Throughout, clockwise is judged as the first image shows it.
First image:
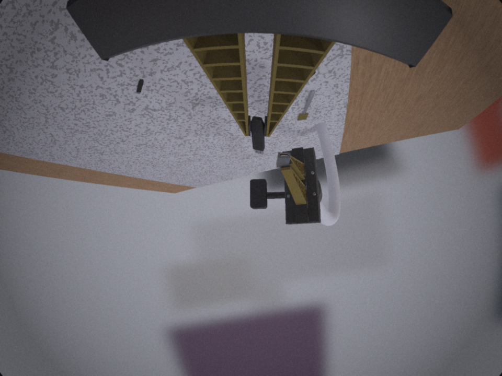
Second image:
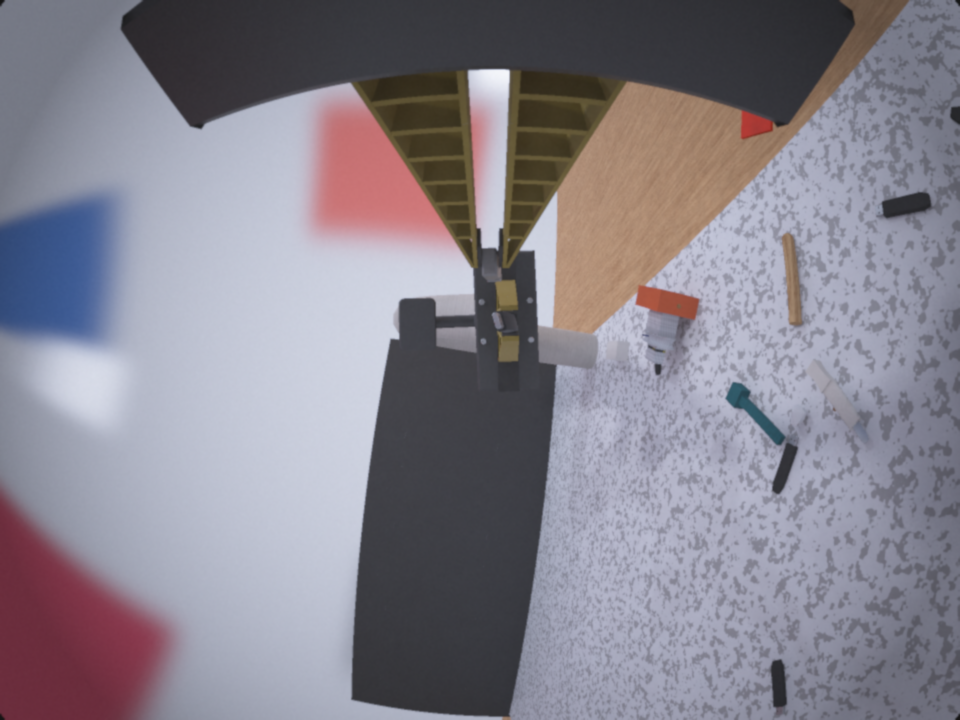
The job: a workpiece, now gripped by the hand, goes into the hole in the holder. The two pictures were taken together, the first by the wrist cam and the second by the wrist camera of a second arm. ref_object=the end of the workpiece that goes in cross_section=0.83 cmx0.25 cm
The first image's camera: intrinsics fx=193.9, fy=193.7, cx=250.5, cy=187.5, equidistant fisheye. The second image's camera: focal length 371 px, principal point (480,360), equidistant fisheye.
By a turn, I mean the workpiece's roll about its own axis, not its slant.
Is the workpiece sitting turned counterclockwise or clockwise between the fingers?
Clockwise
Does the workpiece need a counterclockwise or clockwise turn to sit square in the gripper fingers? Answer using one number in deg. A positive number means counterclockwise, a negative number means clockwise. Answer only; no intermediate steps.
15
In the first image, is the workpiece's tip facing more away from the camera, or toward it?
Away
